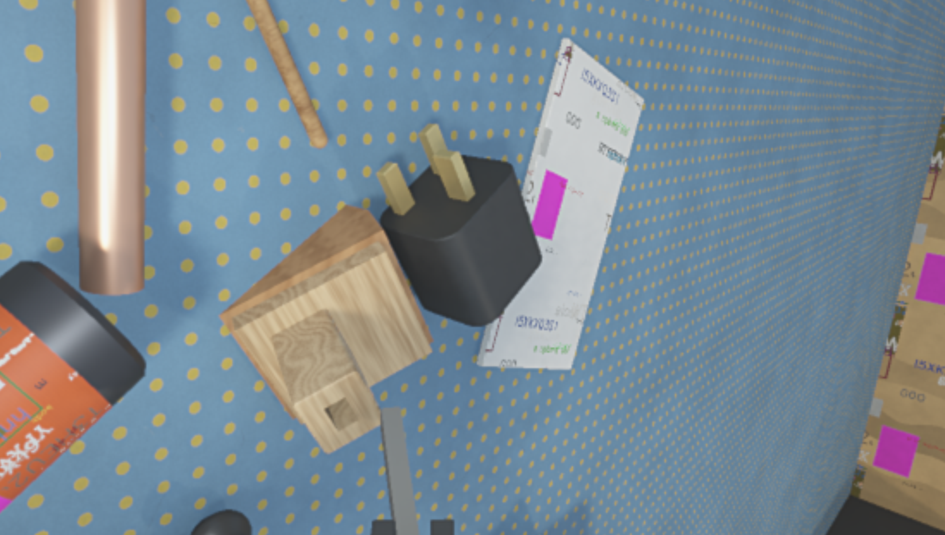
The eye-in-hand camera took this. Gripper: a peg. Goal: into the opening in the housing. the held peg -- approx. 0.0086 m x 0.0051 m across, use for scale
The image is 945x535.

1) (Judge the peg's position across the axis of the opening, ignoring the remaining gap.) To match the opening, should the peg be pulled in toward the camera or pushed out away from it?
Pulled in
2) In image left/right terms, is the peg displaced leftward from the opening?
No
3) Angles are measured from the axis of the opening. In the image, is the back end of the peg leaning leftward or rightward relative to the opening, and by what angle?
Leftward, 16°
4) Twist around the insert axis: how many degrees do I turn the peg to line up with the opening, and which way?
20°, counterclockwise
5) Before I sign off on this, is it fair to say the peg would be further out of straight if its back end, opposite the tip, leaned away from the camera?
Yes
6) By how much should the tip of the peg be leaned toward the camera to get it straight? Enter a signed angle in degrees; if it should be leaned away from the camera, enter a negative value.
-10°
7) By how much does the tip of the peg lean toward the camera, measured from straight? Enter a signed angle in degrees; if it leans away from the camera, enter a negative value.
10°
